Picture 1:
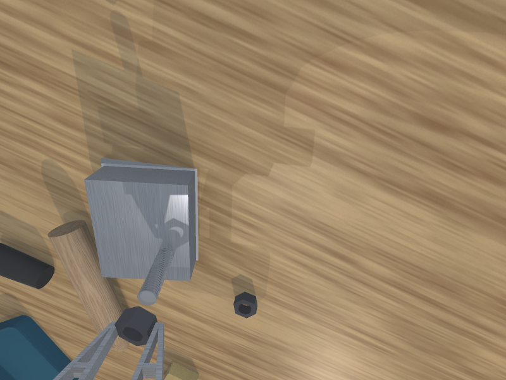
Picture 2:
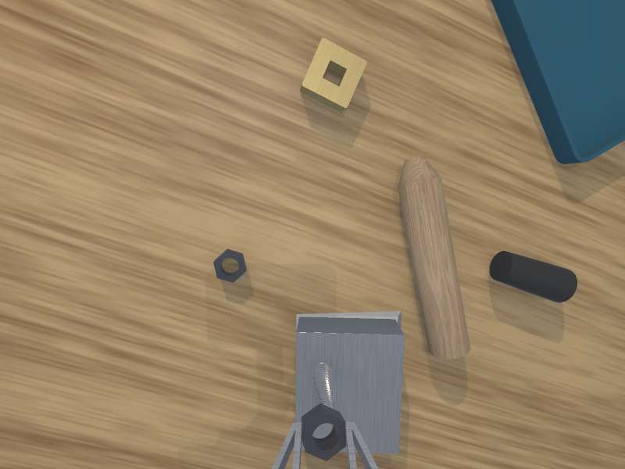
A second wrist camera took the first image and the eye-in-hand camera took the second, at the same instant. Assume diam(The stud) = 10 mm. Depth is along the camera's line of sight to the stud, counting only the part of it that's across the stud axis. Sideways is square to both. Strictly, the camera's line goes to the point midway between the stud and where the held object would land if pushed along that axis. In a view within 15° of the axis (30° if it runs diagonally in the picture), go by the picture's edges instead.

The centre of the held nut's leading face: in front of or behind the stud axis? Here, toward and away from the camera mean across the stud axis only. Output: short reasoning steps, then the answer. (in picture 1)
Picture 1: leading end at (142, 318), stud at (146, 298)
Picture 2: leading end at (320, 425), stud at (323, 414)
Let g be the gap along the axis, d the offset away from picture 1's camera, and s the offset to the right in picture 1
s ≈ 1.8 mm
In picture 1 it looks 8.6 mm out along the axis: 0.73 g + 0.68 d - 0.01 s = 8.6
In picture 2 it looks 3.8 mm out along the axis: 0.55 g - 0.77 d - 0.33 s = 3.8
Solving: g = 10.3 mm, d = 1.6 mm
Final answer: Behind

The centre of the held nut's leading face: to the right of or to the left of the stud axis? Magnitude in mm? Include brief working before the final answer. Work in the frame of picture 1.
Leading end at (142, 318), stud at (146, 298)
Gap along the axis ≈ 10.2 mm
Pushed straight on, it lands at (149, 302)
Its miss has a component of 3.6 px to the right
Scale that way ≈ 2.0 px/mm
Offset = 3.6 / 2.0 = 1.8 mm
Final answer: Right, 1.8 mm

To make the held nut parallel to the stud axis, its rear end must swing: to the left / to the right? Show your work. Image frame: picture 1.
Leading end at (142, 318)
10 mm back along its center line: (130, 337)
If it were straight, that would be at (134, 336)
The difference has a component of 3.5 px to the left
At about 2.28 px/mm, that's 3.5 / 2.28 = 1.5 mm
Its rear end leans asin(1.5 / 10) = 9° that way, so its leading end points to the right
Final answer: Right

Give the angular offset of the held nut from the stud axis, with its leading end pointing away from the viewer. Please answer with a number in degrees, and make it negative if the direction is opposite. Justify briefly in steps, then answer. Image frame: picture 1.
If it were straight, the held nut would be seen about 50° from end-on
It's seen about 62° from end-on
Its rear end leans 62 - 50 = 12° away from the viewer, so its leading end points toward the viewer
Final answer: -12
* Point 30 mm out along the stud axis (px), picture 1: (123, 352)
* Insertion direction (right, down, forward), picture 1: [-0.01, -0.41, 0.91]
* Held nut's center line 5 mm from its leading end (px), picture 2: (323, 432)
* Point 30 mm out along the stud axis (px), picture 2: (323, 467)
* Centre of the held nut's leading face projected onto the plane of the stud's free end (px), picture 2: (320, 410)
